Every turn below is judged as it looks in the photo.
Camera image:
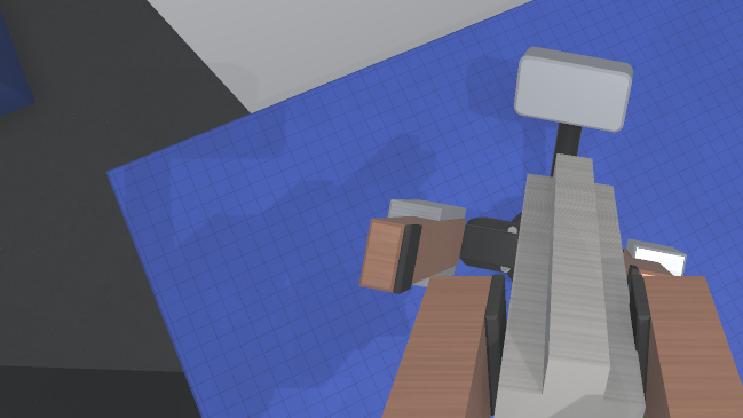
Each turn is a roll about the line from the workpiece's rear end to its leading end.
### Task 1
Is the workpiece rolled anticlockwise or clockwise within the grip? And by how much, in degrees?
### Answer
9° clockwise

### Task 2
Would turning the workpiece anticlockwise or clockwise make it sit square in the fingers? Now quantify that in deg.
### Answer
9° anticlockwise
